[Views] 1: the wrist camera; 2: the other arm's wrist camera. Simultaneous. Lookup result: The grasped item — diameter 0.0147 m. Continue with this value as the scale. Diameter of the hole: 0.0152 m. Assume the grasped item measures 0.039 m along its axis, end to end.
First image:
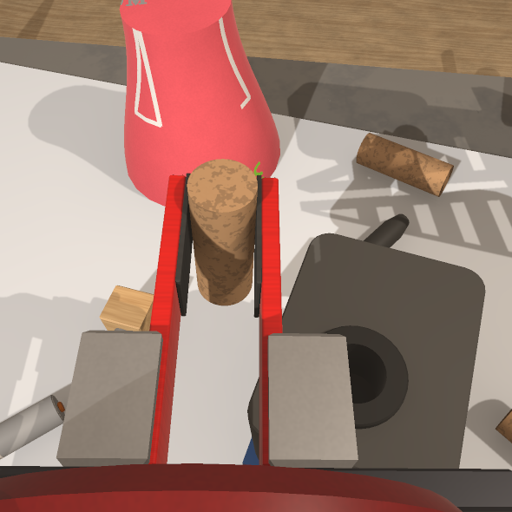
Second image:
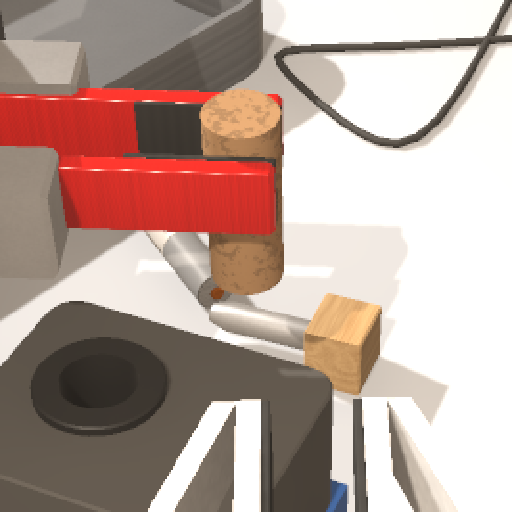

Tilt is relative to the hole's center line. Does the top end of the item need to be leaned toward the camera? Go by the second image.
No

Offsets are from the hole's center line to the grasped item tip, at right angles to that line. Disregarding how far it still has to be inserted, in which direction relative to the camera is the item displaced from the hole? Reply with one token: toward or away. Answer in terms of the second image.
away

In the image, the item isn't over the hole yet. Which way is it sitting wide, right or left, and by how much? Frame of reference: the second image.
Right, 30.0 mm
